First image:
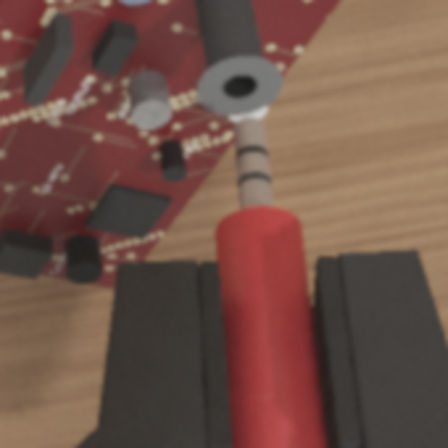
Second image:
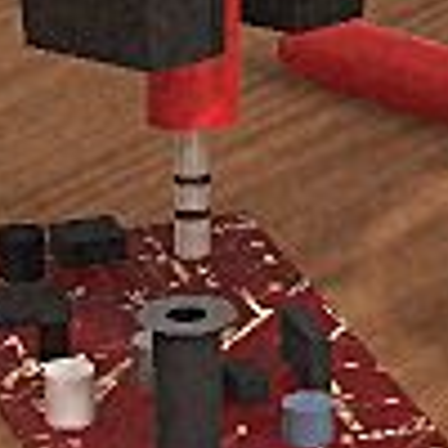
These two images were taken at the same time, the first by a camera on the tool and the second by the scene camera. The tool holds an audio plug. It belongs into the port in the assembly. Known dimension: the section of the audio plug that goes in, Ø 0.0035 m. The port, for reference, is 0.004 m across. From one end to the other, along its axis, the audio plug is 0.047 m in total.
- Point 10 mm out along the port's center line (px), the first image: (253, 153)
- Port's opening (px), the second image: (186, 314)
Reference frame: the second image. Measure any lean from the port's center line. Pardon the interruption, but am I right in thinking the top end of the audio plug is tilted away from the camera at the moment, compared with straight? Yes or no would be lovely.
Yes
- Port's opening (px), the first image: (240, 86)
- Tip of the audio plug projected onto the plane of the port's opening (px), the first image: (240, 81)
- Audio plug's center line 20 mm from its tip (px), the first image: (263, 280)
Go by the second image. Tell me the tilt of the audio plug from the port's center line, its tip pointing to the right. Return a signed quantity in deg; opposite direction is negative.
-1
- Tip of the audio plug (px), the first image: (249, 123)
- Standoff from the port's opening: 6 mm
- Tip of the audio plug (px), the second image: (191, 257)
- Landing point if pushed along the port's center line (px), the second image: (192, 317)
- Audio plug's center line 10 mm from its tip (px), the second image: (191, 159)
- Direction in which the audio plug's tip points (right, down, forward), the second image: [0.08, 0.92, 0.37]
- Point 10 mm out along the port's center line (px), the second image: (185, 221)
